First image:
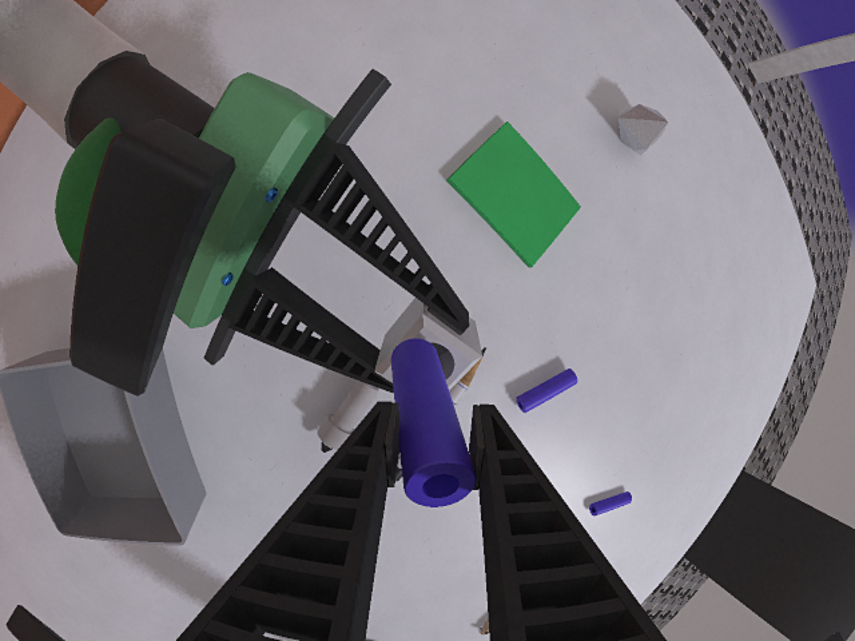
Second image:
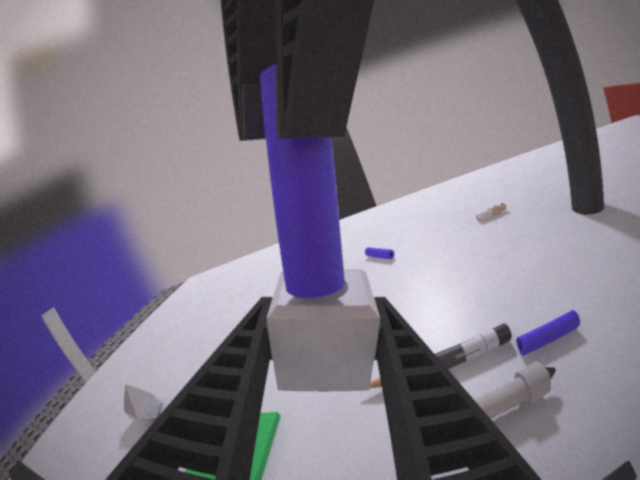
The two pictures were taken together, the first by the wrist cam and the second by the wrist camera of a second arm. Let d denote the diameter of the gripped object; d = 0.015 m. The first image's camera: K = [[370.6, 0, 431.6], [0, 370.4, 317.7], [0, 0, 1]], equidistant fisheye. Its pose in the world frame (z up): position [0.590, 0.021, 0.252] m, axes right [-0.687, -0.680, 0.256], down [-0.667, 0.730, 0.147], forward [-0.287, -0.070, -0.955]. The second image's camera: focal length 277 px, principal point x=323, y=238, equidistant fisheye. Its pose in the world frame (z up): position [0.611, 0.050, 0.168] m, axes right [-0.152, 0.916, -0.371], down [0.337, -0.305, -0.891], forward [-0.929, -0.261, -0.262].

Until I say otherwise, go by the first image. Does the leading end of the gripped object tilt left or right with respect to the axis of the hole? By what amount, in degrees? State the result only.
left, 9°

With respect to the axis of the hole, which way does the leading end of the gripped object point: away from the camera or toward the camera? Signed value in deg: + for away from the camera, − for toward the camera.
1

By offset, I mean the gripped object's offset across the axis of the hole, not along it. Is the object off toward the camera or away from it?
toward

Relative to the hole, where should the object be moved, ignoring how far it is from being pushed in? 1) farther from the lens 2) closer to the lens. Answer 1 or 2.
1

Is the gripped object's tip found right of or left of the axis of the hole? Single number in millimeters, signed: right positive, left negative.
-4.9

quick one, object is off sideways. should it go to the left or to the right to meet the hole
to the right
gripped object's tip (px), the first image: x=414, y=359
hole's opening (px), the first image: x=429, y=364
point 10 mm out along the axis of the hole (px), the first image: x=428, y=381
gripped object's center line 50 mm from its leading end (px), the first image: x=439, y=477
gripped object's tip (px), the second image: x=315, y=285
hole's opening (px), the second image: x=317, y=285
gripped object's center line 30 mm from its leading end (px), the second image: x=301, y=163
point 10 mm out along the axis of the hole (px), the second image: x=317, y=252
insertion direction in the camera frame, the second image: [0.00, 0.94, 0.34]
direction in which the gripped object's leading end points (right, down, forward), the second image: [0.10, 0.97, 0.22]
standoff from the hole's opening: 3.8 mm
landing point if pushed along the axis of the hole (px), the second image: x=315, y=297
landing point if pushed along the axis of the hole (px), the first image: x=415, y=353
